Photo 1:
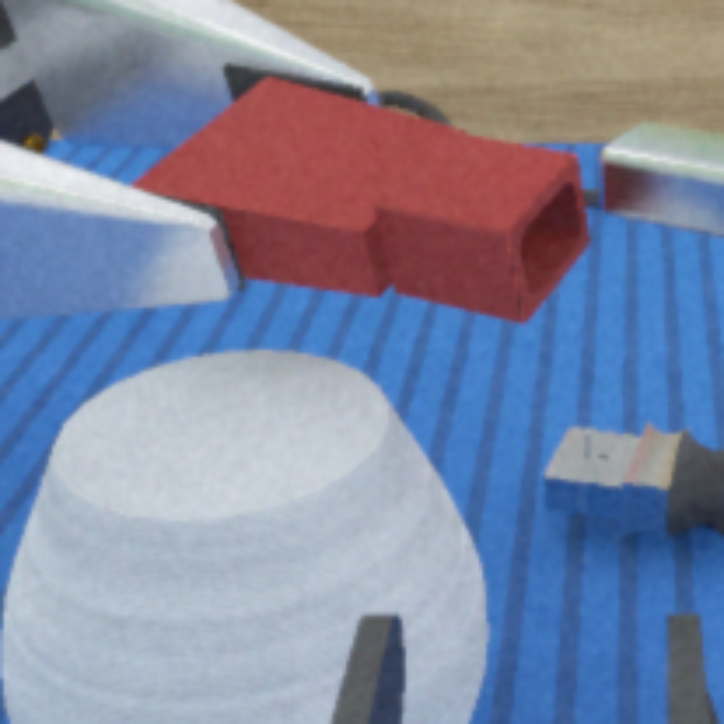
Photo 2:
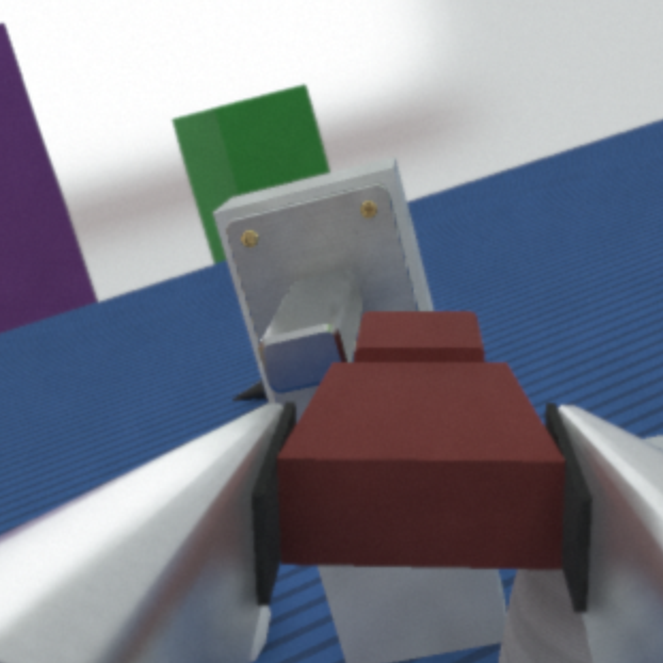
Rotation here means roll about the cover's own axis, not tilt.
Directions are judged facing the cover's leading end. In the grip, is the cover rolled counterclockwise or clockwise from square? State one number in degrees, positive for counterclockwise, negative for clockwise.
0
